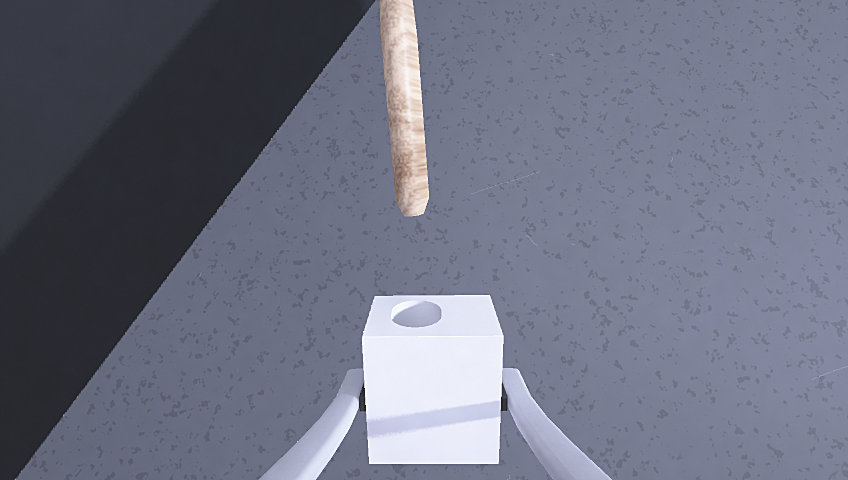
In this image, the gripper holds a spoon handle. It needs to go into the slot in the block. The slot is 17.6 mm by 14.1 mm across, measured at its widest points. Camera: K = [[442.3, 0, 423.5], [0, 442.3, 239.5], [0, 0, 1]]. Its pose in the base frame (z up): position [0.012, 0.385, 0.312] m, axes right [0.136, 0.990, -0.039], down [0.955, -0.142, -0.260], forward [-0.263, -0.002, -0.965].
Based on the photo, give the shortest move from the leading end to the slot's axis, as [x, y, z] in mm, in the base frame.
[-2.9, 0.1, -4.8]
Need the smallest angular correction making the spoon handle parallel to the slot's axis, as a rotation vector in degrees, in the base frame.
[-1, 5, -3]
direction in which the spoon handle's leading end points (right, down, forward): [0.08, 0.98, 0.19]
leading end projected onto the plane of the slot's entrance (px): [416, 321]
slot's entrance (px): [416, 313]
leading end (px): [413, 214]
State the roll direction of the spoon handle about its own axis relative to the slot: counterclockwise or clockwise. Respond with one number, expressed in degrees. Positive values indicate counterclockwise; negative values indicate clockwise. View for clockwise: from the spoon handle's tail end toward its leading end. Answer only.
-24
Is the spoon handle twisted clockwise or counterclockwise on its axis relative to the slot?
clockwise
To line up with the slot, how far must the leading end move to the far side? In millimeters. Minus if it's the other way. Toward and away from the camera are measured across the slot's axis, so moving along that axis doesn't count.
5.6
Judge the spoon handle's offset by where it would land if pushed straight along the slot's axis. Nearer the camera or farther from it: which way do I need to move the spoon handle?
Farther from it.
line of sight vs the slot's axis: 65°
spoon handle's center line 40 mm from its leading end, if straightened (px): [410, 41]
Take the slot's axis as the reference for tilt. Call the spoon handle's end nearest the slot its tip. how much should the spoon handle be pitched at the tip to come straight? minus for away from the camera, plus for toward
-5°
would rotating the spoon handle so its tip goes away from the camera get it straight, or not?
yes
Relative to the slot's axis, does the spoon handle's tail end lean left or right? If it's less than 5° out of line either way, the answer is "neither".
neither
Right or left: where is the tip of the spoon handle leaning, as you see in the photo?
right
